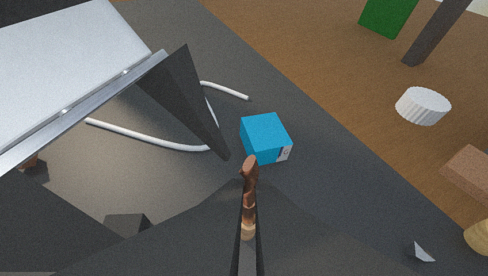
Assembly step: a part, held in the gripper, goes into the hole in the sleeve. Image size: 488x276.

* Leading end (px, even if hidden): (248, 217)
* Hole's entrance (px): (248, 218)
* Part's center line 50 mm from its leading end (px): (248, 192)
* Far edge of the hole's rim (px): (250, 211)
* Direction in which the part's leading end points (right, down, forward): [0.01, 0.61, 0.79]
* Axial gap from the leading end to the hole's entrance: 2.9 mm
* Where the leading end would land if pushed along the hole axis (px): (247, 218)
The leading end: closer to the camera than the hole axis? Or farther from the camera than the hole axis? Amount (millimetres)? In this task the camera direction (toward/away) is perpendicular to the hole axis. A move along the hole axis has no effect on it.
Closer, 0.5 mm
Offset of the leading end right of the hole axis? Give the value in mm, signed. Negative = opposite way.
-0.6
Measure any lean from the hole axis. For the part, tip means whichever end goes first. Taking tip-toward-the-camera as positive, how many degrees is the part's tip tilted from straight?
-4 degrees
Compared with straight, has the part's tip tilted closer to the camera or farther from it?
Farther from the camera.
